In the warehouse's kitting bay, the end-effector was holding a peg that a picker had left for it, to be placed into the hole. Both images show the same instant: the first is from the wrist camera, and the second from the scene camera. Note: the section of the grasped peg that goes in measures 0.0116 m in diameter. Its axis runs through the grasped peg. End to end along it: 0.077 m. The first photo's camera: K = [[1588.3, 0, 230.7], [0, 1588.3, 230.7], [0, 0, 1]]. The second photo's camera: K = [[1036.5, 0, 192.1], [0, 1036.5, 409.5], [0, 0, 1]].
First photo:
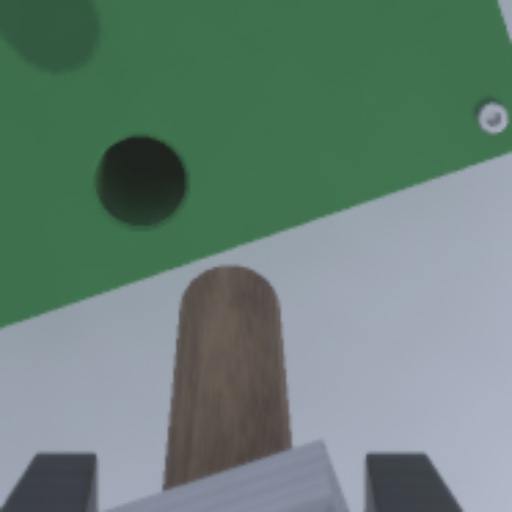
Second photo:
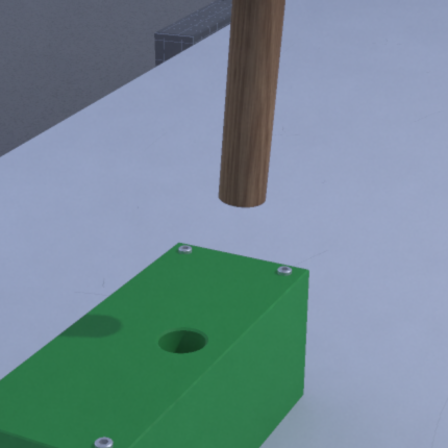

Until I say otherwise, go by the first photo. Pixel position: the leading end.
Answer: [229, 313]
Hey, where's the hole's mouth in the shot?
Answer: [140, 182]
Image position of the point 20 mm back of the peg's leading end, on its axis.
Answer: [229, 378]
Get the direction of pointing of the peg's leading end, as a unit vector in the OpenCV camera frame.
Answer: [0.00, -0.28, 0.96]
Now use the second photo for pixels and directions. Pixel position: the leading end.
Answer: [242, 197]
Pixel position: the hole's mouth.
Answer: [182, 340]
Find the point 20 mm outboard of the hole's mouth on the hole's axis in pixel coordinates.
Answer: [180, 270]
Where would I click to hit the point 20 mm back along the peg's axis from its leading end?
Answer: [248, 116]
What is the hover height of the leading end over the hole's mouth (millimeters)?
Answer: 37.8
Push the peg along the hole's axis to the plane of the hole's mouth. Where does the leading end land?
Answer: [241, 333]
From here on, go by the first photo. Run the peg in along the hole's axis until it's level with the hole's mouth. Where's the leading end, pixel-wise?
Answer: [237, 241]
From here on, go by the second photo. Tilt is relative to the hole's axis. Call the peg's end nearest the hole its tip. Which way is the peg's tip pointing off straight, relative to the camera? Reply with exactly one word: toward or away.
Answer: away
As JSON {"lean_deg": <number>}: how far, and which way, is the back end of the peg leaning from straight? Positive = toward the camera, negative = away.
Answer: {"lean_deg": 2}
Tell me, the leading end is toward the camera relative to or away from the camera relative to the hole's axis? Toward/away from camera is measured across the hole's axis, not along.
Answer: away
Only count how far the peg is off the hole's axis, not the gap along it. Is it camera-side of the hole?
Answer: No.
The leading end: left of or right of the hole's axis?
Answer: right
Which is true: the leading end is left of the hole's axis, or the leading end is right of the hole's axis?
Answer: right
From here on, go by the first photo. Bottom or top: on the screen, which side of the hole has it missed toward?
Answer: bottom
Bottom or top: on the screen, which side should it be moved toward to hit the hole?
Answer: top
